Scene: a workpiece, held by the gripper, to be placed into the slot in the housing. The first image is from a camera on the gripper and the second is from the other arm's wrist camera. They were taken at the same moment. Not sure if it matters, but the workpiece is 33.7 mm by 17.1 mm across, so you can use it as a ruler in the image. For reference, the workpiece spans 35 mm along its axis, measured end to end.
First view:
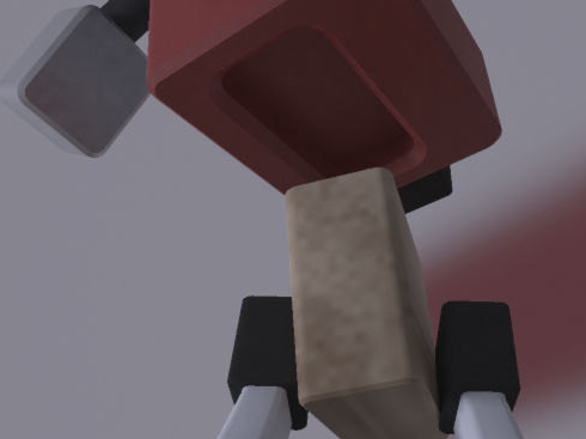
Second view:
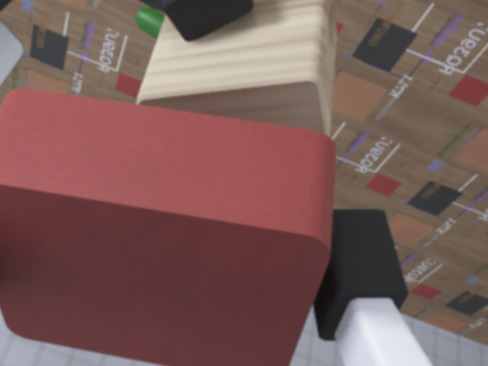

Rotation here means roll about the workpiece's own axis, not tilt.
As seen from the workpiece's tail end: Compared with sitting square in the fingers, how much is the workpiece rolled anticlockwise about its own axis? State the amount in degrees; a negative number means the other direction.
+13.1
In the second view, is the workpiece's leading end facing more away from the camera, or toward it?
toward
